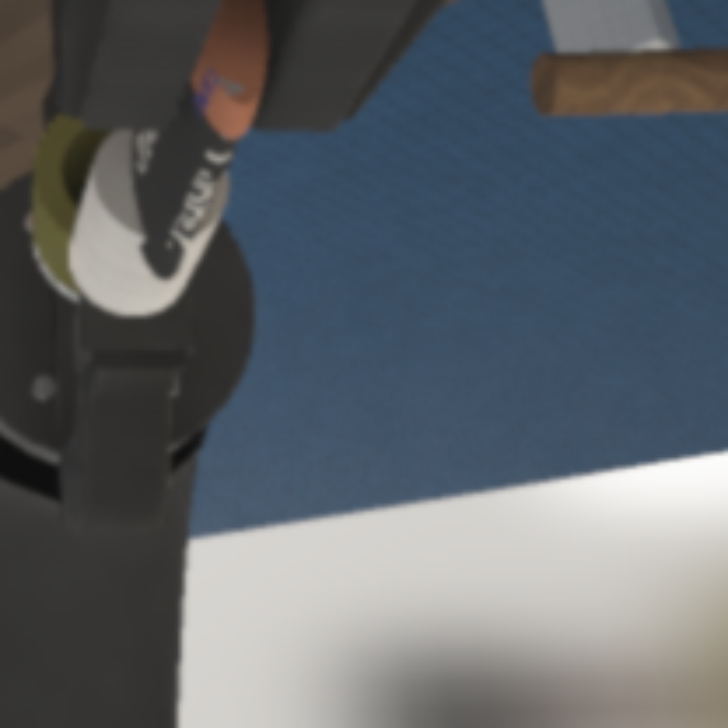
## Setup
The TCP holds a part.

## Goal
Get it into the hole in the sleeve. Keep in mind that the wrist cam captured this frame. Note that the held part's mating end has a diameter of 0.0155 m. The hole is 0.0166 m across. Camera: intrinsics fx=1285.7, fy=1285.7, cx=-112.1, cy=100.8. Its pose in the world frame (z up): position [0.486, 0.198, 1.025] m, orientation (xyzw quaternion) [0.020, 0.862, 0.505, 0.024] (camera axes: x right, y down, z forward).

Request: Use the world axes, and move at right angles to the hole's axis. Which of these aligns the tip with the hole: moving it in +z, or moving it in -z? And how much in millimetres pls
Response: 15.2 mm -z

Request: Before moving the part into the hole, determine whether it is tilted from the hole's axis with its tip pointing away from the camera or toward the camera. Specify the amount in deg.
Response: 6 degrees toward

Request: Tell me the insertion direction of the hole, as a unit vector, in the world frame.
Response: [-0.04, 1.00, -0.06]

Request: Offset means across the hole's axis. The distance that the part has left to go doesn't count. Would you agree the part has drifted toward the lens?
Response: Yes

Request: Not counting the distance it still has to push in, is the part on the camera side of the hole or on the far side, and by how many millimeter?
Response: On the camera side, 15.0 mm.

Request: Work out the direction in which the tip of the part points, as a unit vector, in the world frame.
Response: [0.06, 1.00, 0.02]

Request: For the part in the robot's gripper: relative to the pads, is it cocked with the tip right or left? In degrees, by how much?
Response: 0 degrees

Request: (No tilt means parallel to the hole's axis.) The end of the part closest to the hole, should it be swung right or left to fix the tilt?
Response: It should be swung right.

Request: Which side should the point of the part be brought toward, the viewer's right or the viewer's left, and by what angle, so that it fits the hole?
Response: The viewer's right, 4°

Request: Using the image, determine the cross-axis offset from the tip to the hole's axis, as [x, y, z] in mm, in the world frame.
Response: [-0.5, -0.9, -15.2]

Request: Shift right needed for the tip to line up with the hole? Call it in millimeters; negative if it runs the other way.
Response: -3.0

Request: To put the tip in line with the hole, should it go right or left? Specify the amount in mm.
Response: 3.0 mm left
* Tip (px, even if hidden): [127, 261]
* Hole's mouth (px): [121, 171]
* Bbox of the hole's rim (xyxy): [61, 117, 182, 227]
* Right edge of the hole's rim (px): [181, 182]
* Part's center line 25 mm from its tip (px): [162, 174]
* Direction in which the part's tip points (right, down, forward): [0.00, 0.51, 0.86]
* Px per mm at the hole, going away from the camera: 6.6
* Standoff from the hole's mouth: 6.0 mm
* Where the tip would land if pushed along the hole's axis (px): [124, 276]
